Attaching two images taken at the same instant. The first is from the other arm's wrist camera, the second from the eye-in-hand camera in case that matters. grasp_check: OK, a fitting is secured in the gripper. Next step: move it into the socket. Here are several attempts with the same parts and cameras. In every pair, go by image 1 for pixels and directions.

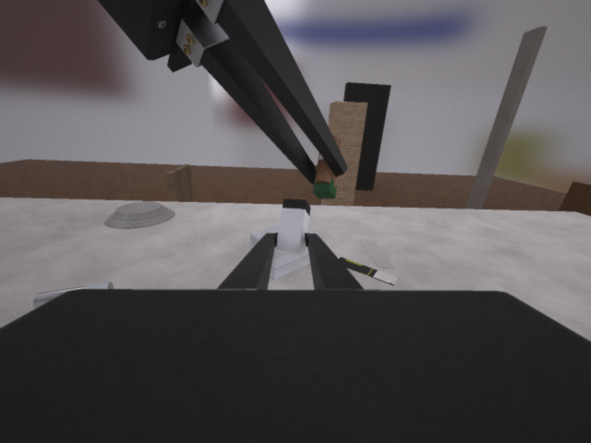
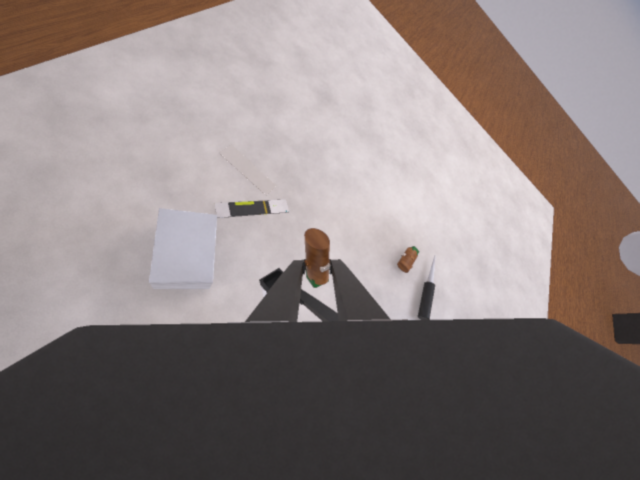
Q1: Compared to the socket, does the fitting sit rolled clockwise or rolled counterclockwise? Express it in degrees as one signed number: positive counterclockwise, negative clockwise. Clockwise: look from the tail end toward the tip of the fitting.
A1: -10
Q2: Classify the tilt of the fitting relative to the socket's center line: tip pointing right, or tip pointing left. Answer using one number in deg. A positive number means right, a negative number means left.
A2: 0
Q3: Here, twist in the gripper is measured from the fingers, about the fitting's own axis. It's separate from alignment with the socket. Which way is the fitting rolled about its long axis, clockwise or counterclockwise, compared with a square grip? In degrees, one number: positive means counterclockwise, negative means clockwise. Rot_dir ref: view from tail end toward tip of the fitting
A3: 30
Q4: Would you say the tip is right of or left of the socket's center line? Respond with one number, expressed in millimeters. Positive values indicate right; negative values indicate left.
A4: 18.4
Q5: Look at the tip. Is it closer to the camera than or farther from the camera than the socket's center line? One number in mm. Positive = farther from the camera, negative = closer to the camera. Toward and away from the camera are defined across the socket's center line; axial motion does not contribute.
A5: -23.4
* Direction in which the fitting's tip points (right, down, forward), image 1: [-0.14, 0.96, -0.25]

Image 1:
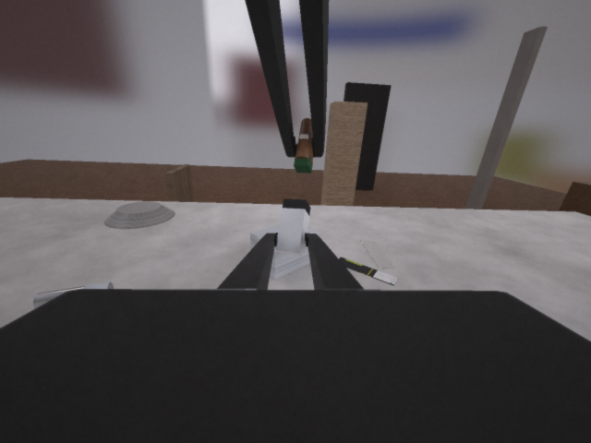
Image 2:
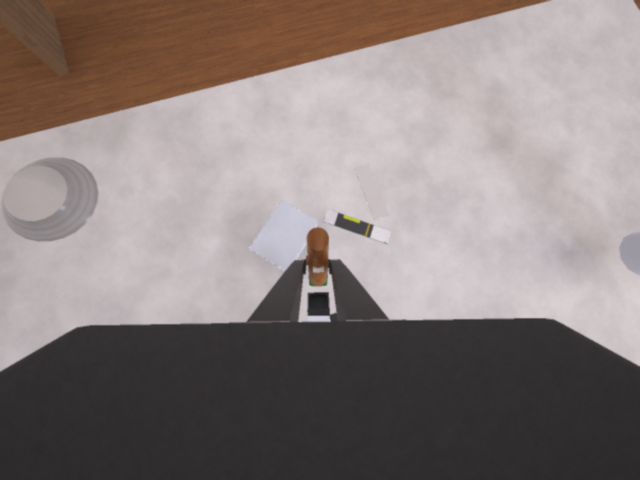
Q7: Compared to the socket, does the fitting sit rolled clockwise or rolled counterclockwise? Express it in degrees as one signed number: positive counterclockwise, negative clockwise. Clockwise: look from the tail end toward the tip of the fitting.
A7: 0
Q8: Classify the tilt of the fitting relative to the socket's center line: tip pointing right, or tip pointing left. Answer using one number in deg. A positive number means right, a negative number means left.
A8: 0
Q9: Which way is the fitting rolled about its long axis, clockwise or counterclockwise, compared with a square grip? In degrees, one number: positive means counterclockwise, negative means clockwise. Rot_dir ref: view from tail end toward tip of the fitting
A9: 0
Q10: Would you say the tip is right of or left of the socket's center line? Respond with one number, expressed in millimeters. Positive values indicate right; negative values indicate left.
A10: 0.0
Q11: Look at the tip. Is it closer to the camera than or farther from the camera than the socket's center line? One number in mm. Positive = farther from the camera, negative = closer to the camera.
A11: 0.0
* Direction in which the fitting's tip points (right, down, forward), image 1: [-0.14, 0.96, -0.25]

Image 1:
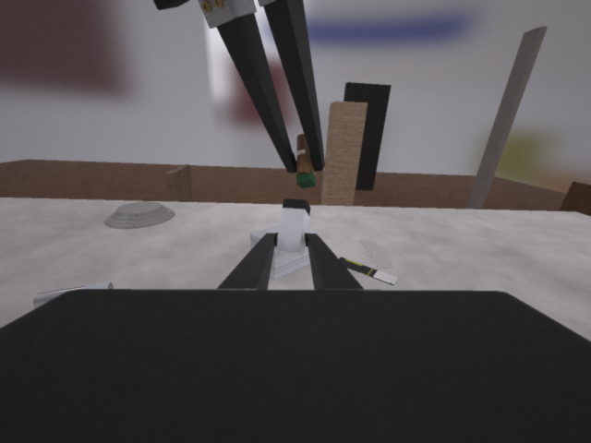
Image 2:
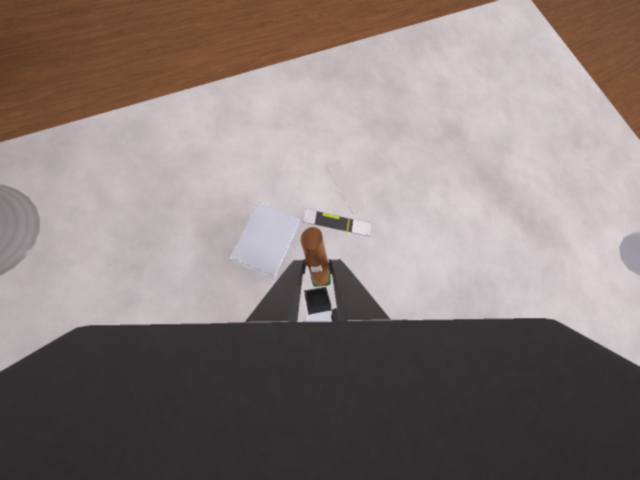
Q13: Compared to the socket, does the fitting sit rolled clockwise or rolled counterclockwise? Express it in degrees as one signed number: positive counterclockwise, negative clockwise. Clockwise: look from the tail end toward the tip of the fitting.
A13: -11
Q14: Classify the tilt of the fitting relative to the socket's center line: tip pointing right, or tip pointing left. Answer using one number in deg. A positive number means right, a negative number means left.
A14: 8
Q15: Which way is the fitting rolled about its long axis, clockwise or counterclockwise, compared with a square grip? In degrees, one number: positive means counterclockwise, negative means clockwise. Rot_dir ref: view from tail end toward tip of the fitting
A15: 0
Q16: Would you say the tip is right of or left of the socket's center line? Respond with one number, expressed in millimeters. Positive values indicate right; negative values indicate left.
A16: 4.6
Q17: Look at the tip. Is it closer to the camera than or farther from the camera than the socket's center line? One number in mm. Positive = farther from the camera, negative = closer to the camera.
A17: 1.2
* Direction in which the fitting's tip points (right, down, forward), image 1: [0.00, 0.95, -0.30]
